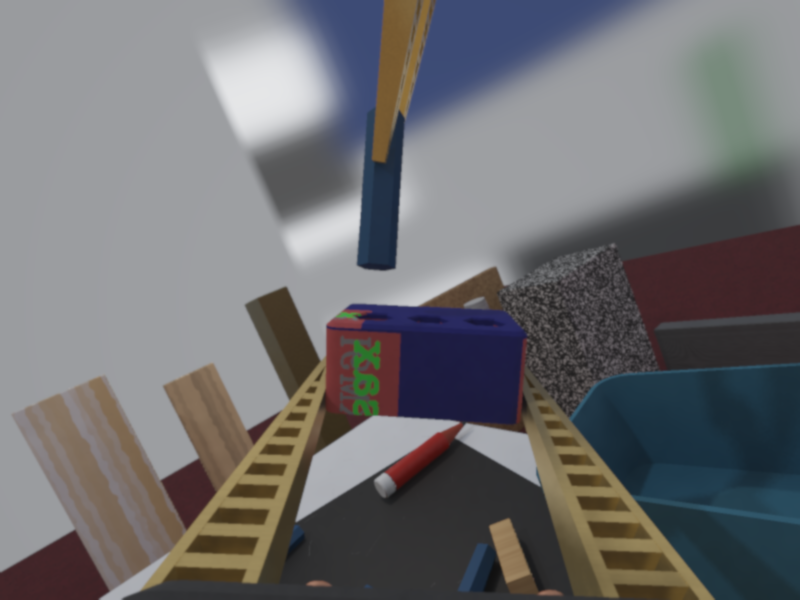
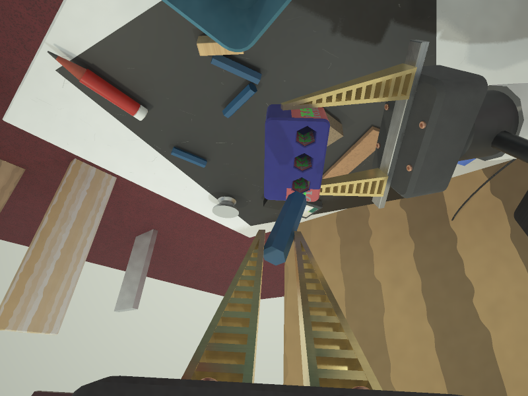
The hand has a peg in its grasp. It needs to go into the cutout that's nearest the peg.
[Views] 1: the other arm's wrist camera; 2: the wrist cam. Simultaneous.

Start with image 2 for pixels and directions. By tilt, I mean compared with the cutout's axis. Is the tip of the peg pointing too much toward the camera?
No
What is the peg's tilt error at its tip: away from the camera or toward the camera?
The tip is off by 3° away from the camera.
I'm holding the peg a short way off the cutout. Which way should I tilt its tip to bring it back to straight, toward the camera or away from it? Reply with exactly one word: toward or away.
toward
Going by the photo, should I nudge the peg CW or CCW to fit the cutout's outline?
Nudge it 12° CW.
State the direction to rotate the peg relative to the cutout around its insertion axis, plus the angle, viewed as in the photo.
clockwise, 12°
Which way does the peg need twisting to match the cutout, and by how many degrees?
Clockwise, 12°
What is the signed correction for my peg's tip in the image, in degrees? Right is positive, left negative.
-15°
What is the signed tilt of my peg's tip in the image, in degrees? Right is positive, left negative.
15°
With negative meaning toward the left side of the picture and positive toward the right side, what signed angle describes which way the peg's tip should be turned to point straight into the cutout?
-15°
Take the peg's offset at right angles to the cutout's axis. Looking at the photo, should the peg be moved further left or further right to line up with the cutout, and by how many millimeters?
Further right, 3 mm
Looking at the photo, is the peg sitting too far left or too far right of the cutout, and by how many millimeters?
Too far left, 3 mm
